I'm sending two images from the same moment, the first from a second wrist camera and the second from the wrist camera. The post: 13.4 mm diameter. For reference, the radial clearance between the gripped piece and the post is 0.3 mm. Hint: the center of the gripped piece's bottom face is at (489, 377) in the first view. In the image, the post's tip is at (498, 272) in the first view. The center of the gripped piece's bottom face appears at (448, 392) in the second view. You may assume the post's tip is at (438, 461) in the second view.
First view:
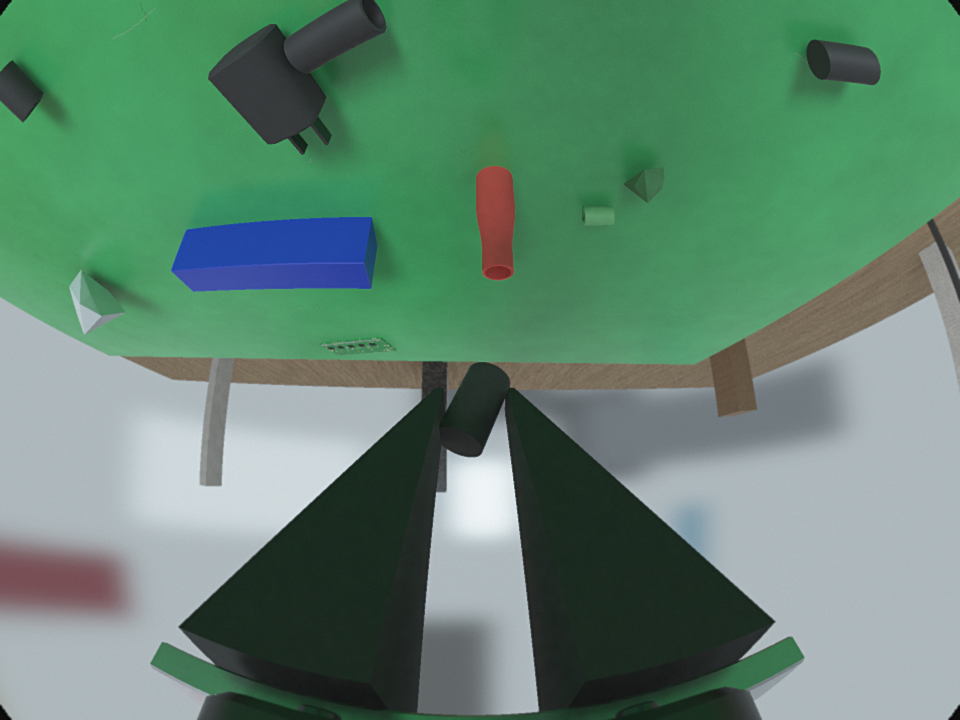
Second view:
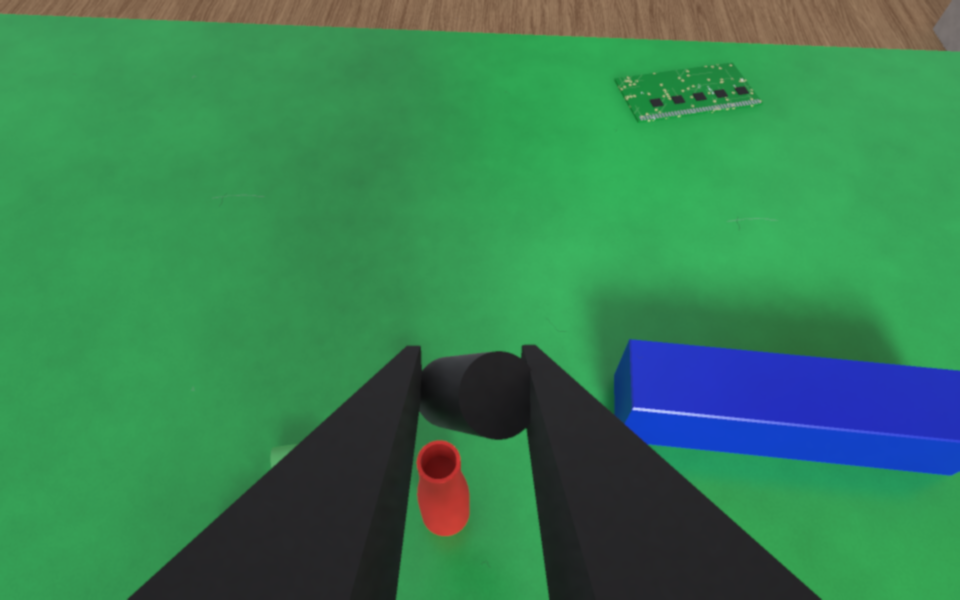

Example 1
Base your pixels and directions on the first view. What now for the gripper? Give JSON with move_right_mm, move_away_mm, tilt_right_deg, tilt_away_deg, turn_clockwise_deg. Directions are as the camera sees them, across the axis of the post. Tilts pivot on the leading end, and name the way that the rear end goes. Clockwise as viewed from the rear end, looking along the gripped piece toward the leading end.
{"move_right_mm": 4.6, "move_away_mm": -1.3, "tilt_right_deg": 20, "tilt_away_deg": 28, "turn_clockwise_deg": 0}
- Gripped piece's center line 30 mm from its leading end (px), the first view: (459, 440)
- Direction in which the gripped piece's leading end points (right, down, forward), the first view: [0.35, -0.68, 0.65]
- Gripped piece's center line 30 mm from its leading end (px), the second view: (498, 394)
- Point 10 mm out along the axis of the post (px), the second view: (437, 449)
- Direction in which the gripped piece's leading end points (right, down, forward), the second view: [-0.37, 0.12, 0.92]
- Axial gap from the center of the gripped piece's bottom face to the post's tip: 45.3 mm
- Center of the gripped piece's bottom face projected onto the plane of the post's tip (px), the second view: (453, 456)
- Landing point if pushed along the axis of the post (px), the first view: (487, 274)
